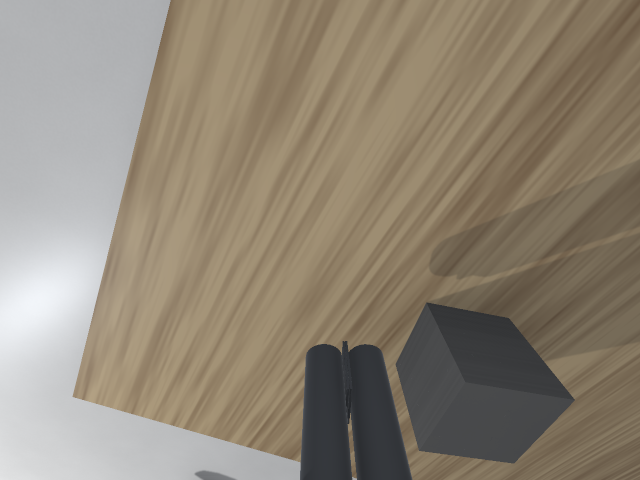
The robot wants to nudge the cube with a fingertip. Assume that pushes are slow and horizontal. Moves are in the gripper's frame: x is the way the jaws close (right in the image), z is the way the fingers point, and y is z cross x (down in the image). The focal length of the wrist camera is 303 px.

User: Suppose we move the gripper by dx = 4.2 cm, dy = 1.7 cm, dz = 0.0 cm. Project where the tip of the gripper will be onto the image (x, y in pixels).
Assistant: (447, 389)

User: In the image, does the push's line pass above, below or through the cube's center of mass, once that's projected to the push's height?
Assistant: Through it

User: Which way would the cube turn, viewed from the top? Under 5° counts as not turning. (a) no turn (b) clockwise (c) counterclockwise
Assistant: a
